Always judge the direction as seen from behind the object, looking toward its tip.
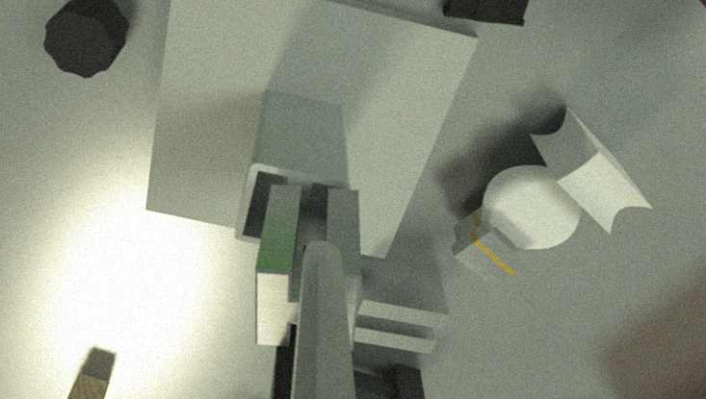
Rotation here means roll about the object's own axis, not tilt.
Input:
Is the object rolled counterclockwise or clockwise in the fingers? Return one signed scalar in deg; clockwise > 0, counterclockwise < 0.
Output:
-12
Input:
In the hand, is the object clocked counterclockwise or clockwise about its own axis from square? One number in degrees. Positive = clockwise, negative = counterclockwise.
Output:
-12
